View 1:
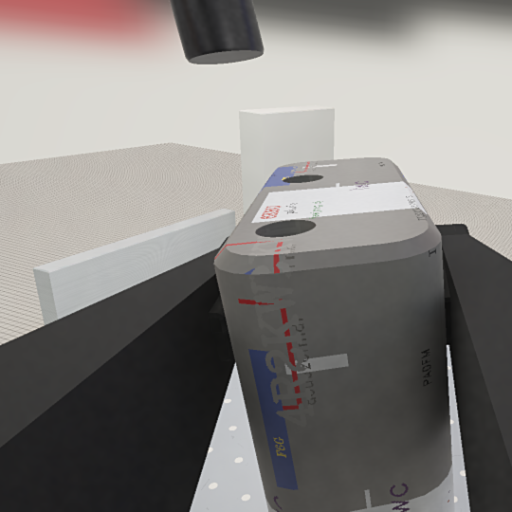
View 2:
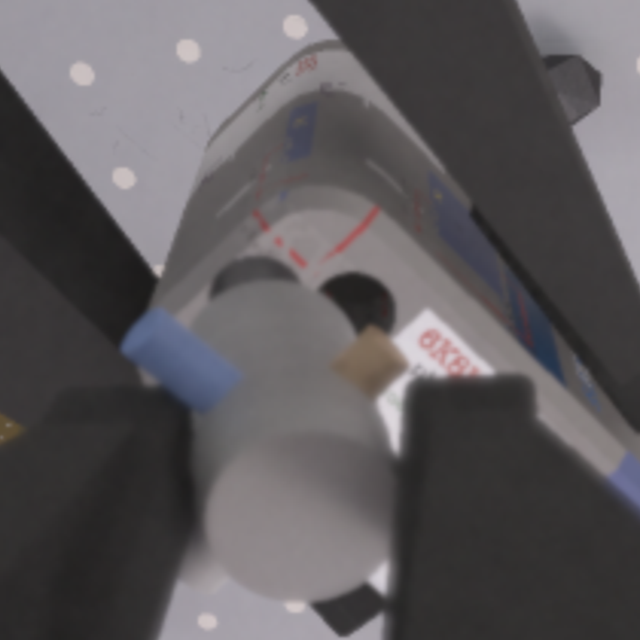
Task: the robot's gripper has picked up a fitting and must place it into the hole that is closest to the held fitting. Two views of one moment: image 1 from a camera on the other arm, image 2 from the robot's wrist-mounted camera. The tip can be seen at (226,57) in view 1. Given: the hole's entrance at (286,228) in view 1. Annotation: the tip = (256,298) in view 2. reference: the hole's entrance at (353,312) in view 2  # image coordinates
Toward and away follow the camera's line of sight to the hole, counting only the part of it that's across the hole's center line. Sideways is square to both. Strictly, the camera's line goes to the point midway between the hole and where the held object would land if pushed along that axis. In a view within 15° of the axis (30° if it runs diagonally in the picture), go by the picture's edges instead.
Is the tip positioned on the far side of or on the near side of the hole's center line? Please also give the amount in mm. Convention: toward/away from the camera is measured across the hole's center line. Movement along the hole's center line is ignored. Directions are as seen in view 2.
Near side, 7.6 mm
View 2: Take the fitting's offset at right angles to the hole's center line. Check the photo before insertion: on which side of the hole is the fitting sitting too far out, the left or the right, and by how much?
The left, 7.5 mm
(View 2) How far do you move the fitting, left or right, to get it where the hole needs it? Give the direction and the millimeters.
7.5 mm right
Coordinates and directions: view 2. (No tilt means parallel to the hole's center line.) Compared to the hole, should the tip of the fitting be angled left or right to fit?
Right.
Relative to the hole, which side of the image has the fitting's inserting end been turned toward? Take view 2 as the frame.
Left
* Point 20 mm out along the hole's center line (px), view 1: (258,57)
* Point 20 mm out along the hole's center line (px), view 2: (349,406)
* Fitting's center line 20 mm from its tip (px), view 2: (282,412)
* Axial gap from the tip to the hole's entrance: 19.7 mm
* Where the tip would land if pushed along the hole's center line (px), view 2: (272,215)
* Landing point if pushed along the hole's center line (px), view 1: (263,257)
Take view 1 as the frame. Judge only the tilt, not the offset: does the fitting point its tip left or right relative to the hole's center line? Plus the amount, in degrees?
Right, 5°
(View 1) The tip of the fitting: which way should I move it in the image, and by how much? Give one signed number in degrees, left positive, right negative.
5°
